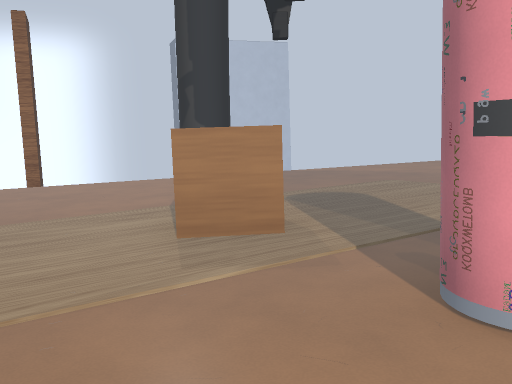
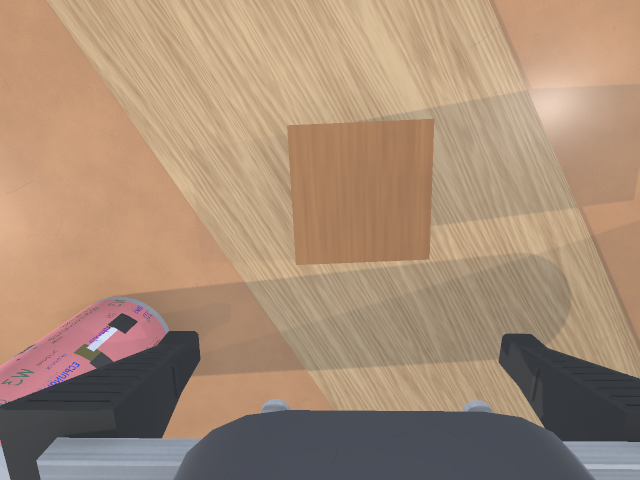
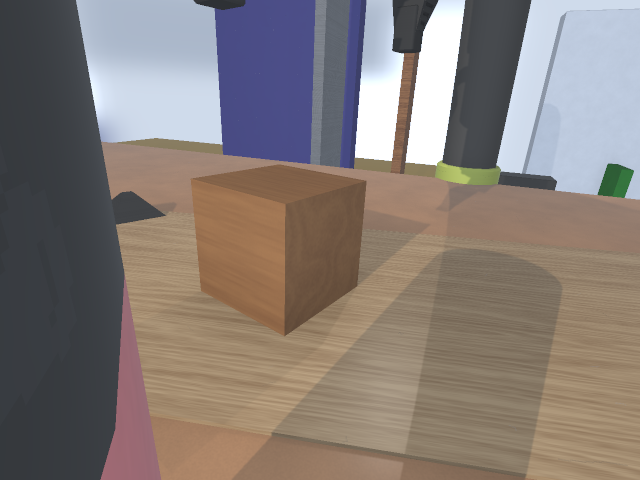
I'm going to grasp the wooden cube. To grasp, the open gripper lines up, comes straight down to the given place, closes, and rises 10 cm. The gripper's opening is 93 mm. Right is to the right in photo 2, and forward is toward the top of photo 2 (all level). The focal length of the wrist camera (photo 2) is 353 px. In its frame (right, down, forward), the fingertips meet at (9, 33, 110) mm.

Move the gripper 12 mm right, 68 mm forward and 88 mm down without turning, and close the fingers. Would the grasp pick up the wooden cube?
Yes

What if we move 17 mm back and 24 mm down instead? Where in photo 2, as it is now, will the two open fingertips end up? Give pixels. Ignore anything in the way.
(223, 351) and (463, 353)

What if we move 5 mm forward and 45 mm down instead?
(233, 280) and (449, 282)

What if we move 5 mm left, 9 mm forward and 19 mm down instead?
(202, 294) and (463, 296)
